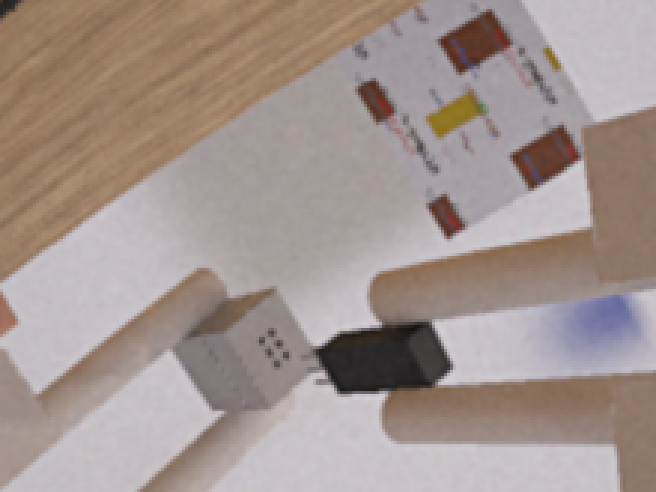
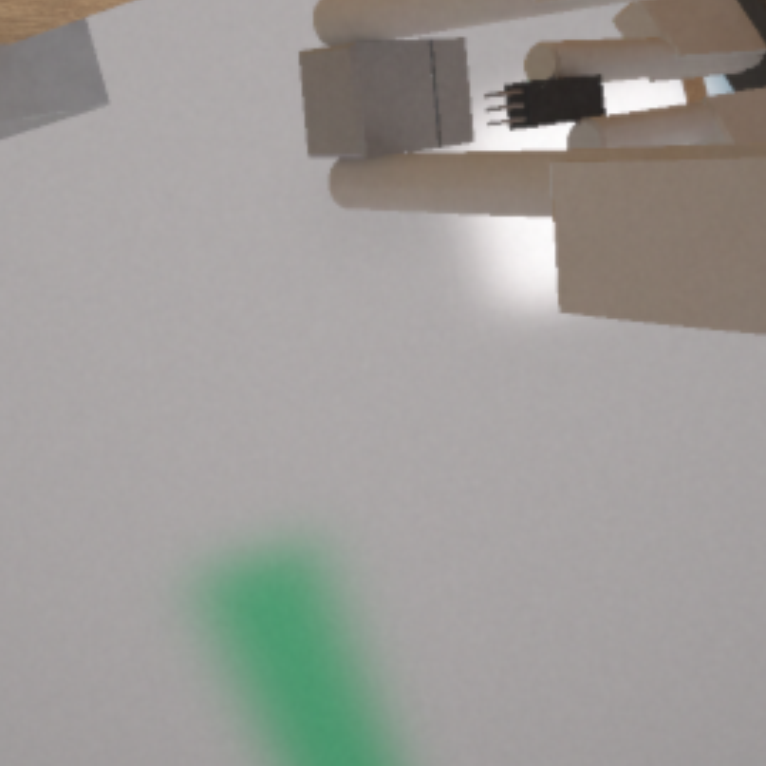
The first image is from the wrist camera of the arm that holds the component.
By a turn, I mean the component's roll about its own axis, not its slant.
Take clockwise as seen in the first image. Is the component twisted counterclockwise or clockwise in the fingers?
counterclockwise
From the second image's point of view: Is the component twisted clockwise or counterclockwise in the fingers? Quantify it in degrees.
clockwise, 28°
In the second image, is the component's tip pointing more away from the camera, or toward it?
toward
